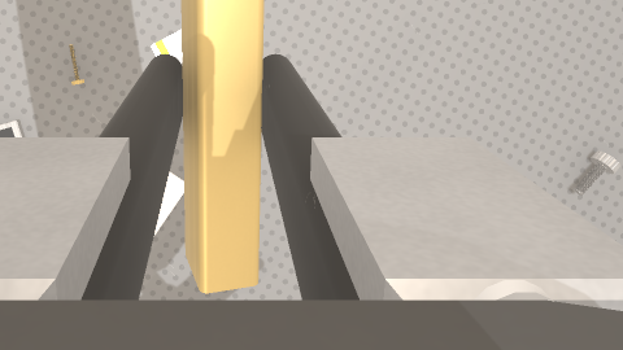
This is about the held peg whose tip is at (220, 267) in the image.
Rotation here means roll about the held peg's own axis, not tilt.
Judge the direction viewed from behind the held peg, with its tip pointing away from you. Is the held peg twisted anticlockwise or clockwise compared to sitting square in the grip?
Anticlockwise
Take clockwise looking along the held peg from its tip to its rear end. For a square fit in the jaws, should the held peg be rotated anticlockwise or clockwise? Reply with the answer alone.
Anticlockwise
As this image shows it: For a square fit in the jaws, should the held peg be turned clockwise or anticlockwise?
Clockwise
